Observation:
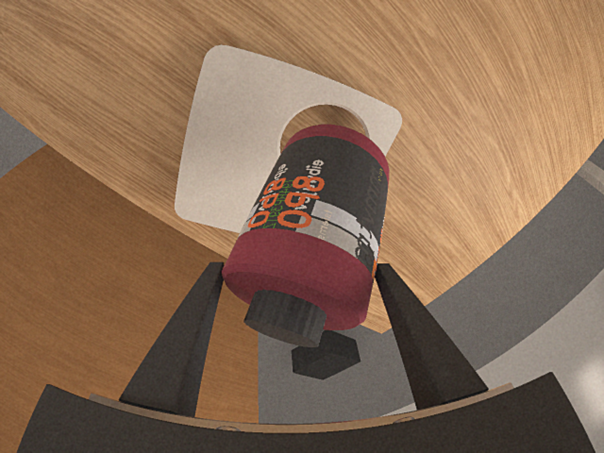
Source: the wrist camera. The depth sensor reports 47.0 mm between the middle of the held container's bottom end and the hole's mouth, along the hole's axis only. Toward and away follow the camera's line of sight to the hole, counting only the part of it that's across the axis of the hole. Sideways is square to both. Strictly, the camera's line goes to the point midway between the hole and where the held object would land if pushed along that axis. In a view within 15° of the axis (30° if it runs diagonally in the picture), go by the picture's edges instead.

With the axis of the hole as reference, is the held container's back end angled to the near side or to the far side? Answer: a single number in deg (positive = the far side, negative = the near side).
8

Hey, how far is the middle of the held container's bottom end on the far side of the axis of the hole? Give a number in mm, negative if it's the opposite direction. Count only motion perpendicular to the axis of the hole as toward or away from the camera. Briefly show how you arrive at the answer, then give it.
Leading end at (335, 167), hole at (324, 148)
Gap along the axis ≈ 47.0 mm
Pushed straight in, it lands at (322, 139)
Its miss has a component of 8.7 px to the near side
Scale that way ≈ 1.32 px/mm
Offset = 8.7 / 1.32 = 6.6 mm
Answer: -6.6

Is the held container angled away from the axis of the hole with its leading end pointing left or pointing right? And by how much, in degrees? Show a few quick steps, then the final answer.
Leading end at (335, 167)
50 mm back along its center line: (310, 245)
If it were straight, that would be at (359, 221)
The difference has a component of 56.6 px left
At about 2.42 px/mm, that's 56.6 / 2.42 = 23.4 mm
Its back end leans asin(23.4 / 50) = 28° that way, so its leading end points right
Answer: 28° right

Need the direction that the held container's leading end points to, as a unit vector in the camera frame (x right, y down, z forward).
[0.29, -0.79, 0.53]
